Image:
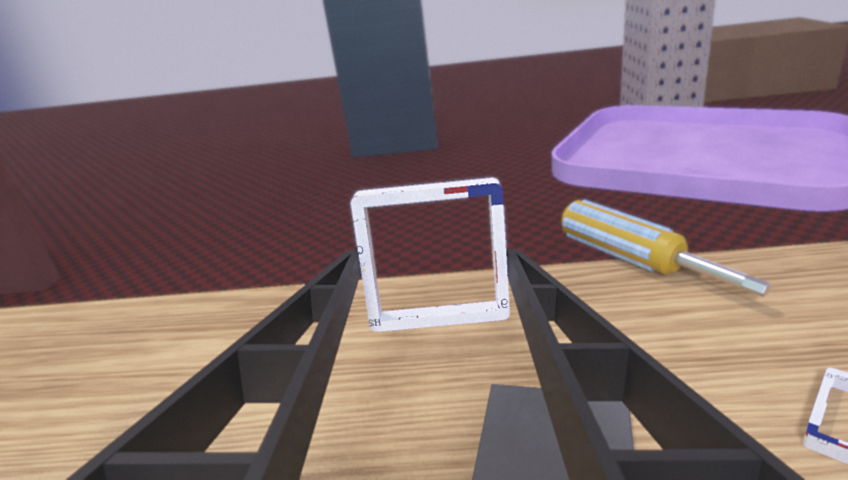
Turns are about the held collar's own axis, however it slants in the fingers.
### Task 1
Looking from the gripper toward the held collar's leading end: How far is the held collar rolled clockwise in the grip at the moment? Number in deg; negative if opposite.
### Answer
-5
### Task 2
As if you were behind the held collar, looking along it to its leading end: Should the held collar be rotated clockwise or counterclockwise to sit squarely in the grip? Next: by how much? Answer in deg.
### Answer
5 degrees clockwise
